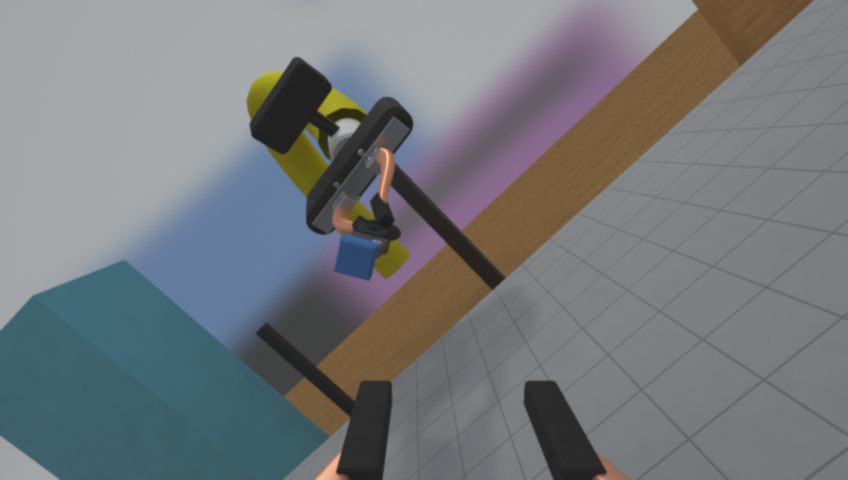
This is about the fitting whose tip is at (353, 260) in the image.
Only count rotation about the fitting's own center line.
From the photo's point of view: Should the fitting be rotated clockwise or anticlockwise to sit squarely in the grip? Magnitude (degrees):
25° clockwise
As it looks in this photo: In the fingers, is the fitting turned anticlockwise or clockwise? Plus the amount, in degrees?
25° anticlockwise
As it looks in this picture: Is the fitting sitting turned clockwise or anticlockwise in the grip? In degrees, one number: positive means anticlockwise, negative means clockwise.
+25
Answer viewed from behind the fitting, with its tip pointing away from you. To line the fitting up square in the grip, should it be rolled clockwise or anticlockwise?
Anticlockwise
